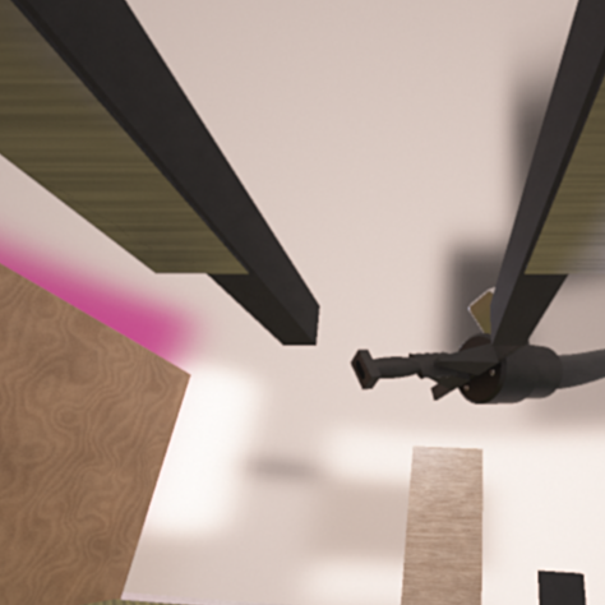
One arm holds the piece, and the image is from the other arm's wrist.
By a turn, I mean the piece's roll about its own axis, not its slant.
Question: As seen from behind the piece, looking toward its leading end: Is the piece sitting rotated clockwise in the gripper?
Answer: yes
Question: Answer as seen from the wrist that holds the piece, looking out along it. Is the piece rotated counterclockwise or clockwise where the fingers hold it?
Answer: clockwise
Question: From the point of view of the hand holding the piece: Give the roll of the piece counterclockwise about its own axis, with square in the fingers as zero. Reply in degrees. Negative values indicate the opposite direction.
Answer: -12
